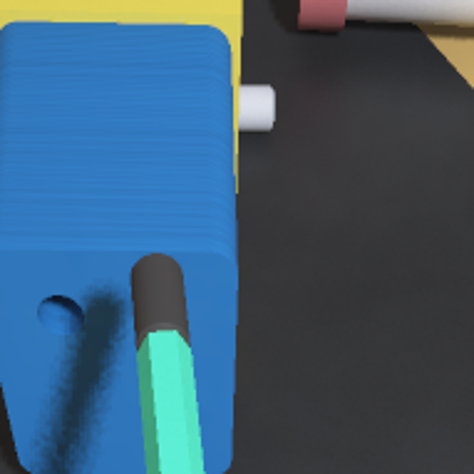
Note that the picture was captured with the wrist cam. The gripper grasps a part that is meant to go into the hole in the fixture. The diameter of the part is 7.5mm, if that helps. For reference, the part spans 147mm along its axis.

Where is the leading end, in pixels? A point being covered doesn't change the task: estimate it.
(156,272)
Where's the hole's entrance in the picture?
(60,315)
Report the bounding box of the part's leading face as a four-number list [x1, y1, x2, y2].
[136, 254, 175, 289]
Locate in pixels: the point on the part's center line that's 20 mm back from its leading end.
(166,381)
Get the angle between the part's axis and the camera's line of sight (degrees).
39
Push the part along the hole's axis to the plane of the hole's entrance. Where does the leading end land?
(157,163)
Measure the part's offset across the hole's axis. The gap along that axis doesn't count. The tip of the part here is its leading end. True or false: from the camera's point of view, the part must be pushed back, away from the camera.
True
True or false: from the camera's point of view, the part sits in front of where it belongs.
True
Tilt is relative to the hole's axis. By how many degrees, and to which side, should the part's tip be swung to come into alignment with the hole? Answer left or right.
4 degrees, right
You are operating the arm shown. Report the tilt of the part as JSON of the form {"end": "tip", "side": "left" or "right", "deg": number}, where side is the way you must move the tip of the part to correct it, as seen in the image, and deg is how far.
{"end": "tip", "side": "right", "deg": 4}
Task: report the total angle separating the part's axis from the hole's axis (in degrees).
4
